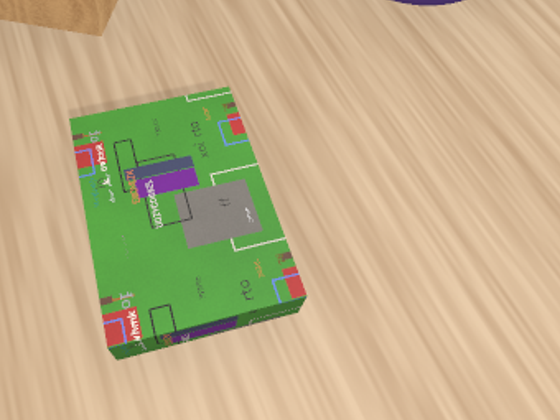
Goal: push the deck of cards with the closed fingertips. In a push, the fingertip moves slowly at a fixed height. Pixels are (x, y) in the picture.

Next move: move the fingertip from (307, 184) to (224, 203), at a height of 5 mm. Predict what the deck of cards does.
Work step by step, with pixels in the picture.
In the picture, it goes mostly left.
The center of mass is at (178, 211).
The push's line passes through the center of mass.
Pushing left, through the center of mass, slides it with almost no turn.
Answer: It slides along with almost no turn.
